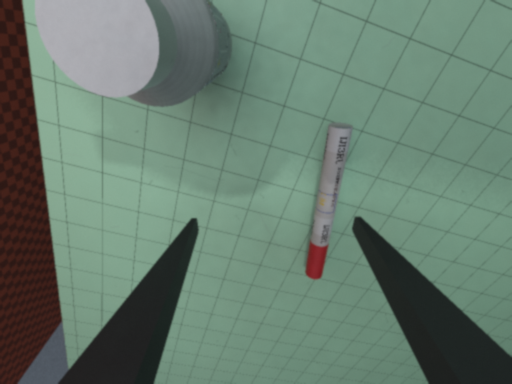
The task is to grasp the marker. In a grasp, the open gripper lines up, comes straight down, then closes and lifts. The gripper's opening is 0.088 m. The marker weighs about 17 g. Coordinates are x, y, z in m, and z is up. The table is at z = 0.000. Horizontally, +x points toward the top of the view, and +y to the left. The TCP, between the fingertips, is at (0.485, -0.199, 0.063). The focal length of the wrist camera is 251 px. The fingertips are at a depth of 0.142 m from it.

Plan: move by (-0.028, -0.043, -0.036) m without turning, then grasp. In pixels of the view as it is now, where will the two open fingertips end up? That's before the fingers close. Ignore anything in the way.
(269, 224) and (387, 223)

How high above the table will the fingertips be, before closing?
0.026 m

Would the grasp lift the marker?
No
